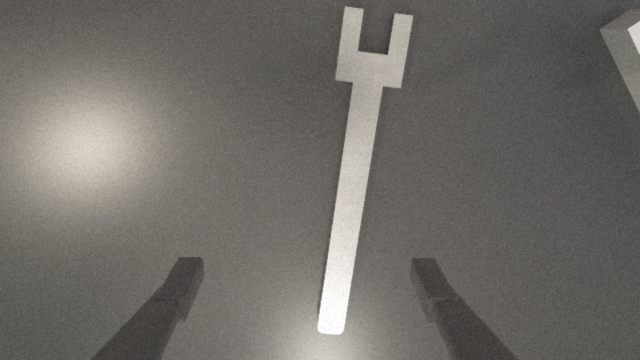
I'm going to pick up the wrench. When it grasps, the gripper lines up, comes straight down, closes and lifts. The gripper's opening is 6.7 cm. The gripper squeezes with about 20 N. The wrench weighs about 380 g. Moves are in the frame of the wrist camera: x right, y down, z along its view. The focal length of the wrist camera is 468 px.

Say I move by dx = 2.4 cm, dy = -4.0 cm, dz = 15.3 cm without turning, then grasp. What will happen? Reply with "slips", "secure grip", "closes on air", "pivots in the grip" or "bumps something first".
secure grip
